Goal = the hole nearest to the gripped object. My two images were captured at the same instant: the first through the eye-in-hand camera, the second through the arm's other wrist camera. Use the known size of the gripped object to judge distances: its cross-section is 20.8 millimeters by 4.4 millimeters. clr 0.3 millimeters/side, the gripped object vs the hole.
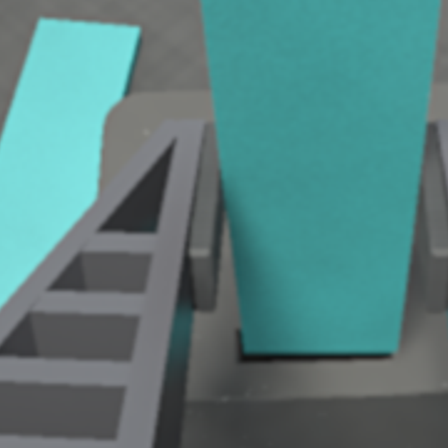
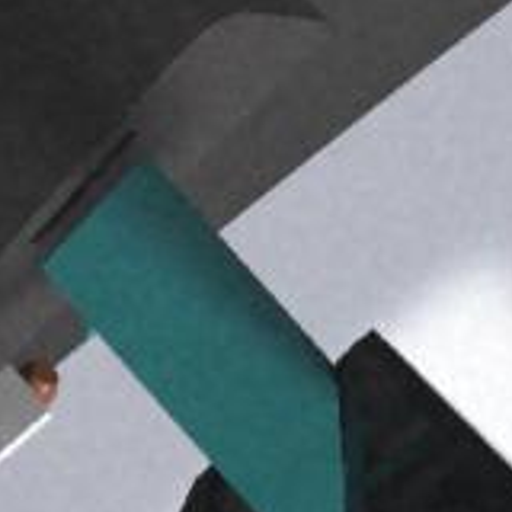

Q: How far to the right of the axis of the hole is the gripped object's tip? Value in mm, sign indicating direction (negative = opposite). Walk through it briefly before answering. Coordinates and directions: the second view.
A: Tip at (94, 212), hole at (84, 187)
Gap along the axis ≈ 3.6 mm
Pushed straight in, it lands at (77, 193)
Its miss has a component of 9.0 px left
Scale that way ≈ 7.49 px/mm
Offset = 9.0 / 7.49 = 1.2 mm
Answer: -1.2
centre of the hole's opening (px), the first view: (313, 344)
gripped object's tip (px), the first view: (320, 338)
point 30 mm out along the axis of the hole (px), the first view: (312, 238)
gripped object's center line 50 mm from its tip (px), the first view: (320, 132)
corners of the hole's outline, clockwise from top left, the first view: (237, 330), (388, 326), (391, 357), (237, 362)
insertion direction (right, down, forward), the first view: [0.00, 0.64, 0.77]
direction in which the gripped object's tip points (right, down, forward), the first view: [0.00, 0.64, 0.77]
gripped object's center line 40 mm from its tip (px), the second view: (294, 440)
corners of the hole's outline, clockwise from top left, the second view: (126, 134), (143, 131), (47, 236), (29, 242)
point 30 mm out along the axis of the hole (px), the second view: (232, 356)
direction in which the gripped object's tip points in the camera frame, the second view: [-0.66, -0.75, 0.00]
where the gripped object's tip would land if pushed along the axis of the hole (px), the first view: (320, 349)
